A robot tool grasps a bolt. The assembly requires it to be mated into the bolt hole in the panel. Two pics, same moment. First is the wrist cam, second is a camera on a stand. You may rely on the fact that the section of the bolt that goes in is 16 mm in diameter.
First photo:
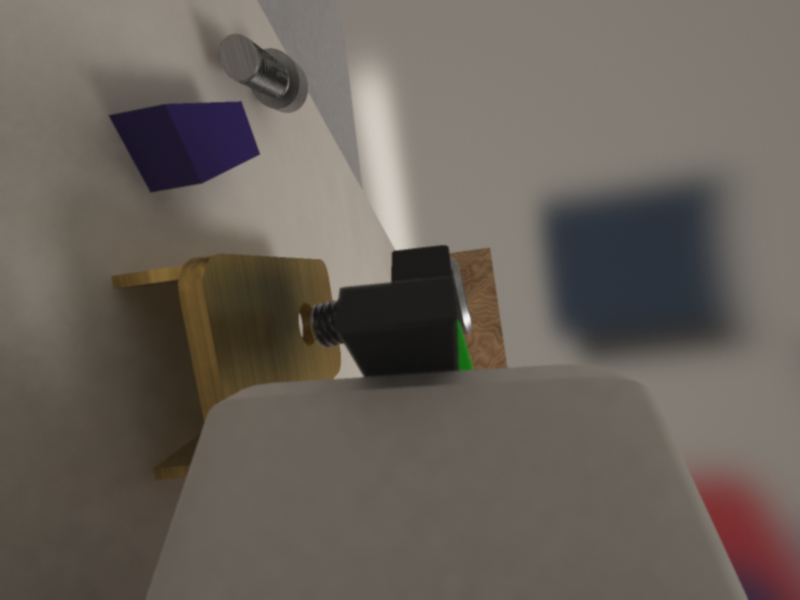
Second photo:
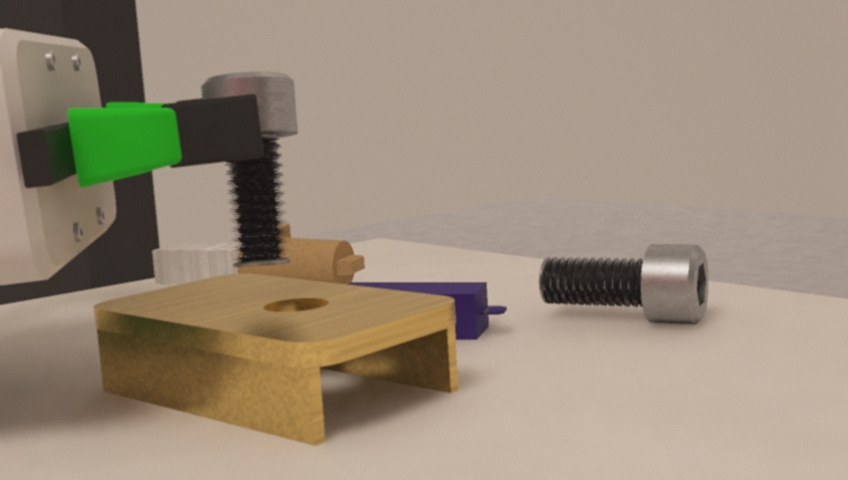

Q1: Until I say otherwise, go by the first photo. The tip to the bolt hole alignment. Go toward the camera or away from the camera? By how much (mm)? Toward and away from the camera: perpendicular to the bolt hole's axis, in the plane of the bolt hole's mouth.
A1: away, 13 mm
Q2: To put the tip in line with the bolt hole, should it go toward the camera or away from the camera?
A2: away
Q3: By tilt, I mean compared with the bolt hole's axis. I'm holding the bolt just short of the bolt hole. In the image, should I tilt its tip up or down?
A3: Up
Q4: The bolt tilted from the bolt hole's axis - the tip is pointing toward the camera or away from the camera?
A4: away
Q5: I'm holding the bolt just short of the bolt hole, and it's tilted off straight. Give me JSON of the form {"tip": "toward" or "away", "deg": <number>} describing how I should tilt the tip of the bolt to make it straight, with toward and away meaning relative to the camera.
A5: {"tip": "toward", "deg": 7}
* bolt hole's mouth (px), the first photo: (308, 324)
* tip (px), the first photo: (320, 325)
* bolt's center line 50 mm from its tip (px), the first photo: (463, 294)
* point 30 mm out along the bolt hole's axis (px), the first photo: (383, 314)
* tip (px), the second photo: (261, 265)
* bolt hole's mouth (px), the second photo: (296, 304)
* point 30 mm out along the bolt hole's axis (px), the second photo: (287, 191)
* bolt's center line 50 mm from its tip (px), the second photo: (247, 80)
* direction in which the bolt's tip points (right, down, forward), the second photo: [0.08, 1.00, 0.00]
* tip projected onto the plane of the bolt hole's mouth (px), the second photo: (264, 299)
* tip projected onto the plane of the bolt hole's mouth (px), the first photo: (294, 329)
